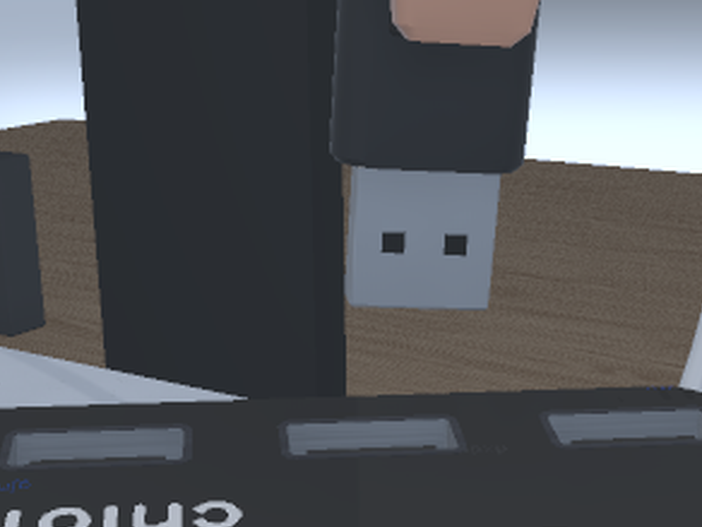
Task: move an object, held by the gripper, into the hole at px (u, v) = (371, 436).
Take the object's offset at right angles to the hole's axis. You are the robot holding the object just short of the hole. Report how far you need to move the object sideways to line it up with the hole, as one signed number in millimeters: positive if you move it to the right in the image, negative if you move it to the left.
-3.1 mm
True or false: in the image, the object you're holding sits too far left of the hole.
False
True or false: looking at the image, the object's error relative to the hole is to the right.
True
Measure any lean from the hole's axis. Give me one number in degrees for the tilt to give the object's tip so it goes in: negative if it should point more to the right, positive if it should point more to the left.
-2.3°
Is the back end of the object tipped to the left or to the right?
right
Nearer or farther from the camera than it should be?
farther
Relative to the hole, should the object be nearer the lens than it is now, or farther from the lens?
Nearer
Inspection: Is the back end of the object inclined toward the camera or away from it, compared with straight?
The back end is inclined 7.4° away from the camera.
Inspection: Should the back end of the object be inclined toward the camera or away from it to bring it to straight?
The back end should be inclined 7.4° toward the camera.
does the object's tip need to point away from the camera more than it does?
yes
